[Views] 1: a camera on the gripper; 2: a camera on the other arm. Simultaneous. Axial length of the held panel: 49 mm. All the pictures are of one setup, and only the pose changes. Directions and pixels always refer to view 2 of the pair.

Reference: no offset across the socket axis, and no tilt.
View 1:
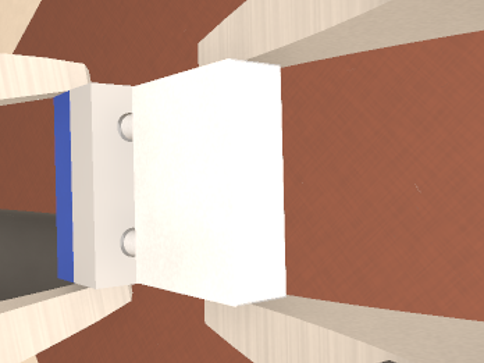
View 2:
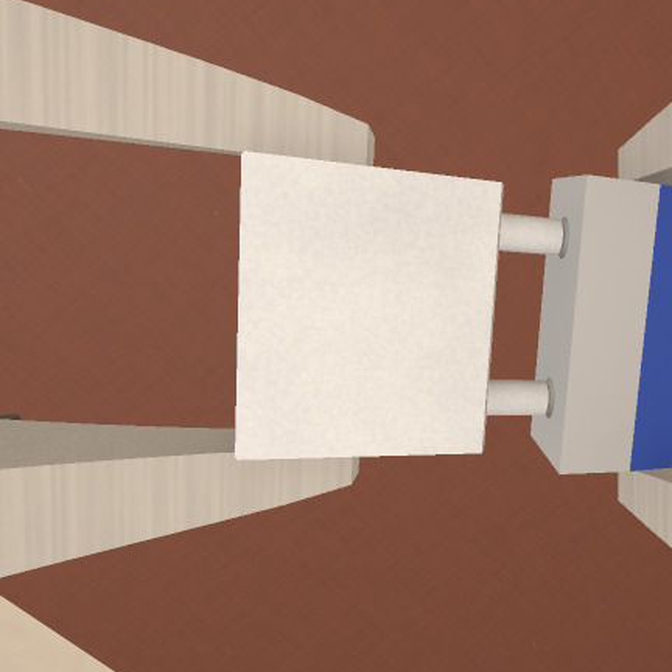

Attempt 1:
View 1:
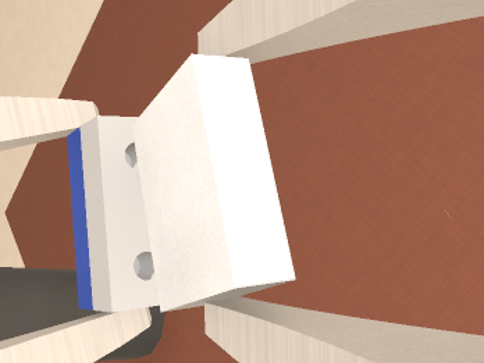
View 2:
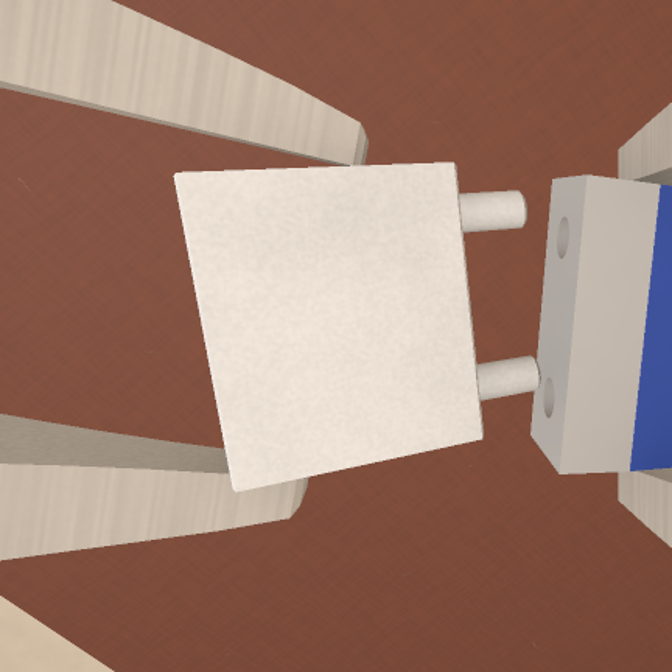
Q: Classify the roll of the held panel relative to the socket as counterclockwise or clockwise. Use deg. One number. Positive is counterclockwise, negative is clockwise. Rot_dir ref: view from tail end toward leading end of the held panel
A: 0
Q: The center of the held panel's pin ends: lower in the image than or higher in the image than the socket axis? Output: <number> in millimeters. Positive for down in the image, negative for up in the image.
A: -4.4
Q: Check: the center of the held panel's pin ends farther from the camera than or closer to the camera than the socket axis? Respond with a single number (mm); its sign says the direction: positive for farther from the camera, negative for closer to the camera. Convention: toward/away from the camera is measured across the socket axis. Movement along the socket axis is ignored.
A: -0.4
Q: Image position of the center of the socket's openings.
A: [555, 319]
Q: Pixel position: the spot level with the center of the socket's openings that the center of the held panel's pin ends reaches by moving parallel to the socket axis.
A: [557, 294]
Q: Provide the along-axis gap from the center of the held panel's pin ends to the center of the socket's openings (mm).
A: 5.2 mm

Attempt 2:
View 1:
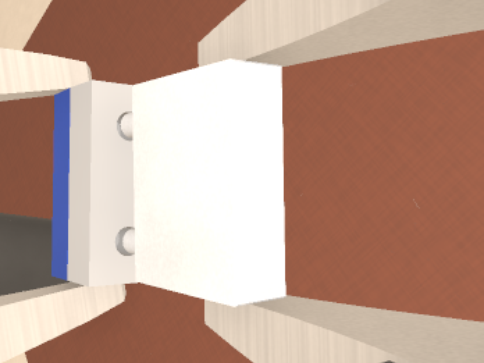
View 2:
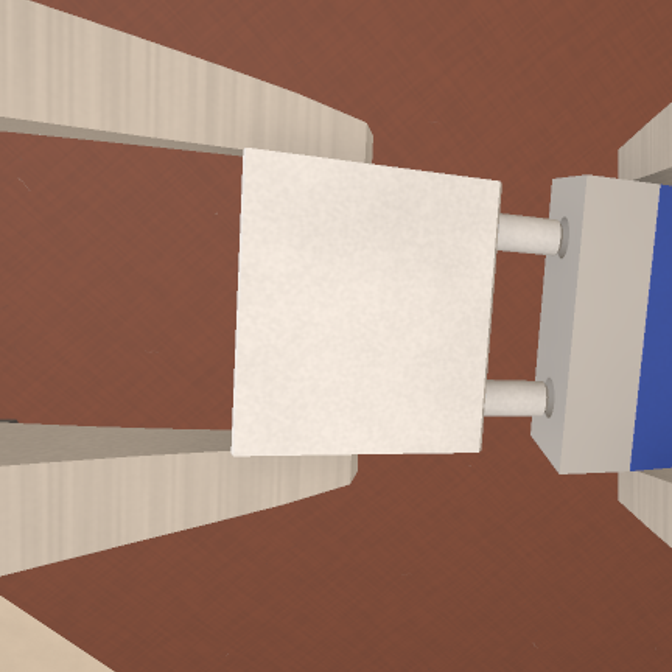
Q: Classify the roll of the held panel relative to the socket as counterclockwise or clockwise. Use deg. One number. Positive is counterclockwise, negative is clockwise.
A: 2
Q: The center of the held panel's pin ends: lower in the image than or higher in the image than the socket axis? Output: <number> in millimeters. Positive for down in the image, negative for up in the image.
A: 0.1
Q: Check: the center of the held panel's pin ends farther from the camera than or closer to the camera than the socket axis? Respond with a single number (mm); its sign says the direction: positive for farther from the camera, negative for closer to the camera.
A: 0.5
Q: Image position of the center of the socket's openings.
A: [555, 319]
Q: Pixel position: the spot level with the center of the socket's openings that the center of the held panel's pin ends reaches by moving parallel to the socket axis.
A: [554, 319]
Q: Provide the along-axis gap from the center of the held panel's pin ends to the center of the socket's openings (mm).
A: 0.6 mm

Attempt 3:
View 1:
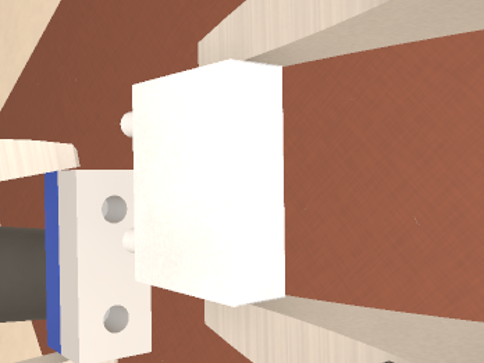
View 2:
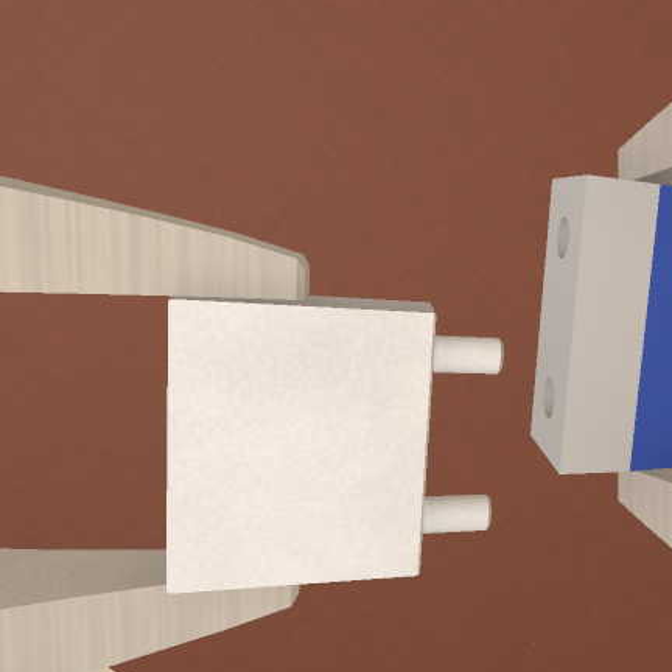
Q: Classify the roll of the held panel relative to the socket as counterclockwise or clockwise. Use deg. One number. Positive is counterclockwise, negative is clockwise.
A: 0
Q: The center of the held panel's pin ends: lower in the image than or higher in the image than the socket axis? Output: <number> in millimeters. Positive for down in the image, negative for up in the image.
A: 21.0
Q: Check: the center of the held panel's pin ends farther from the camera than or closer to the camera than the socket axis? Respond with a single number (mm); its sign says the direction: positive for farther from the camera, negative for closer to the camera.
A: 5.5
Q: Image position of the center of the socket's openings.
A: [555, 319]
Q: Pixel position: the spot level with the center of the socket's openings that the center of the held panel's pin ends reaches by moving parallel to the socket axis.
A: [544, 434]
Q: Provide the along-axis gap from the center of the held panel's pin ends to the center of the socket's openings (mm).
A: 9.3 mm
